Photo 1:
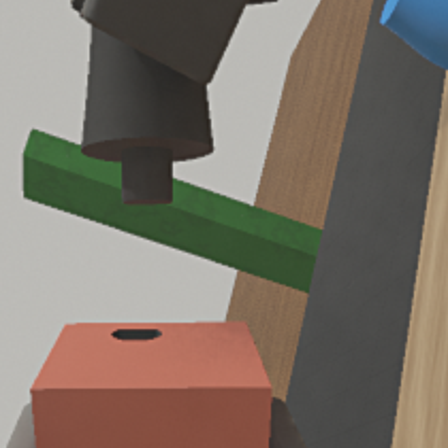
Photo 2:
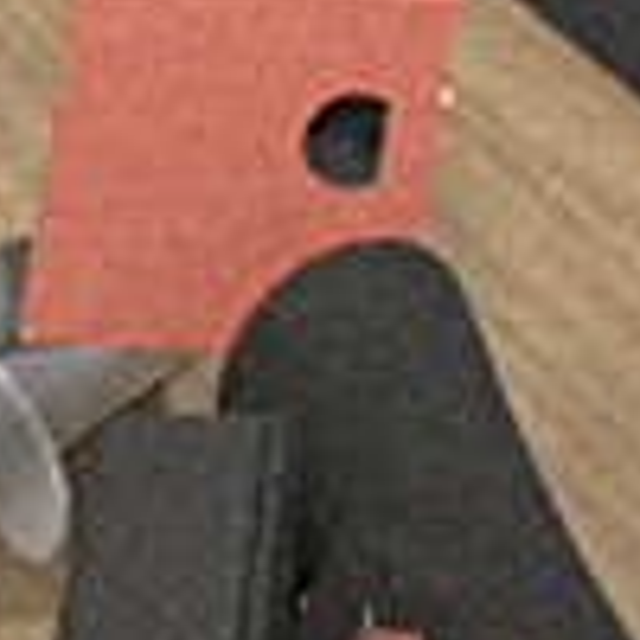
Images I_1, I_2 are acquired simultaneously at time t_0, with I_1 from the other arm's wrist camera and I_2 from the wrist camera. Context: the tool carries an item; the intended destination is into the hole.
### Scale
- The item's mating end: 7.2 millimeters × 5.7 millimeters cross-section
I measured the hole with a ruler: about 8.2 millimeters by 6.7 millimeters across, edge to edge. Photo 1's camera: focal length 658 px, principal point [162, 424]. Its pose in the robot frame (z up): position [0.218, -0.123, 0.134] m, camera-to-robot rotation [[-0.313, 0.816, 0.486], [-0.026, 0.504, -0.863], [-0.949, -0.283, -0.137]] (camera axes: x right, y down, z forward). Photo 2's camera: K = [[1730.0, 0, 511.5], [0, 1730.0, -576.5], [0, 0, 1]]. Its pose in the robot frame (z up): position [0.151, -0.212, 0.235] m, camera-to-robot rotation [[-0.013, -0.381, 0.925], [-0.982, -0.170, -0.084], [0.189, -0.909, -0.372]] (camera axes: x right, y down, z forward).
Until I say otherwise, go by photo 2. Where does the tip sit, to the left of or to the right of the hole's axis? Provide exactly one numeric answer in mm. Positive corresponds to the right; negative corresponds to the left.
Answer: -4.3

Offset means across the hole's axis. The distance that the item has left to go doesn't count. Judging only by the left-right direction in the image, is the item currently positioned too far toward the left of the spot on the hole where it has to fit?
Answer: Yes

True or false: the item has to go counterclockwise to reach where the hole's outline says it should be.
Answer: True.

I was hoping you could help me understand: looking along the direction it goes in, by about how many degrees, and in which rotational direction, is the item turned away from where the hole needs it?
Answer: 16° clockwise

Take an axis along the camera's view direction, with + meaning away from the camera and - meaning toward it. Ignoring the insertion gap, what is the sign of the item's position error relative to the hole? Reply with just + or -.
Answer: +

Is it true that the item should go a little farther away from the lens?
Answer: No

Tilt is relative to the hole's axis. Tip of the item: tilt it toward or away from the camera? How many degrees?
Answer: Away, 4°

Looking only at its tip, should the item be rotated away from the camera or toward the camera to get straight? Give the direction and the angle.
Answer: Away from the camera, 4°

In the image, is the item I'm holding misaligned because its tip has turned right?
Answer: No

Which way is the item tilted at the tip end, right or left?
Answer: Left
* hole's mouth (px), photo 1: [136, 333]
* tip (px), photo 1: [147, 202]
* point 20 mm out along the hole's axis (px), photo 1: [132, 202]
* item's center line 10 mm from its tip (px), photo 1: [147, 127]
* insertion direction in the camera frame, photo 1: [0.01, 0.91, 0.41]
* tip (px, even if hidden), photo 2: [318, 312]
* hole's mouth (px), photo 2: [352, 141]
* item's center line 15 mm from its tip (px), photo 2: [387, 456]
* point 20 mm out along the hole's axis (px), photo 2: [377, 280]
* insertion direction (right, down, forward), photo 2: [-0.18, -0.08, 0.98]
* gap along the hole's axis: 20.4 mm
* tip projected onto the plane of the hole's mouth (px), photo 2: [301, 165]
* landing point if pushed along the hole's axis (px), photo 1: [150, 340]

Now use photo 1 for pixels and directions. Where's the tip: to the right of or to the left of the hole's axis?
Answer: right

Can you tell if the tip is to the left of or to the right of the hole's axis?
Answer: right
